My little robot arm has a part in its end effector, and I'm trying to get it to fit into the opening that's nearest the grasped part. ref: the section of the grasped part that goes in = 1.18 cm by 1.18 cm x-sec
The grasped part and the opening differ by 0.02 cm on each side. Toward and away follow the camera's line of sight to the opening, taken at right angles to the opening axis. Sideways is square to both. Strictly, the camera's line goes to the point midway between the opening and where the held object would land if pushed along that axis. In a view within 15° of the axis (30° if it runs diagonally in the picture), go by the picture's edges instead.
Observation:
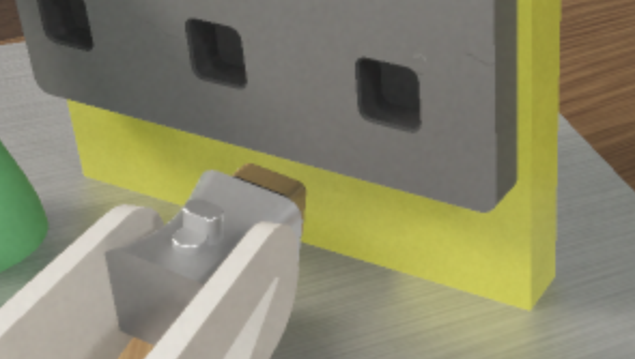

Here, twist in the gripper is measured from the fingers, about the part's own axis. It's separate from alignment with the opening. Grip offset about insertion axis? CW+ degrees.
+9°
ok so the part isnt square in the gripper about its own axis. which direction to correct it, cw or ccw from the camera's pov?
ccw
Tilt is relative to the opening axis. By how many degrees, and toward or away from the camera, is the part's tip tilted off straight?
4 degrees, away from the camera.
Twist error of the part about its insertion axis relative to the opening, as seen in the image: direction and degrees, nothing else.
clockwise 10°
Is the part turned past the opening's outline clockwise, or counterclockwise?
clockwise
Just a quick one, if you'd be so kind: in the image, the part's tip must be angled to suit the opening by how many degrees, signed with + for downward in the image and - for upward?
+4°
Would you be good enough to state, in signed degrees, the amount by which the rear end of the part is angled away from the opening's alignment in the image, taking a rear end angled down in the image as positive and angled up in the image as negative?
+4°
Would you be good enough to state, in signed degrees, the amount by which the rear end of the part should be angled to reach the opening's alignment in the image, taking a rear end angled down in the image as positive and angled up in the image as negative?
-4°
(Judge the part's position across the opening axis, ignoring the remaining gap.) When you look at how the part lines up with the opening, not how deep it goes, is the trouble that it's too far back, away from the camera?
Yes
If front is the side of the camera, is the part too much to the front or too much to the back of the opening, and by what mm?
Too much to the back, 10.4 mm.
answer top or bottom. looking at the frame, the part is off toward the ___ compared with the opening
bottom
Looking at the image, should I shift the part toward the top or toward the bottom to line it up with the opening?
Shift it toward the top of the image.
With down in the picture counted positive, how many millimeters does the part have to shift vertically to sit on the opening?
-2.1 mm
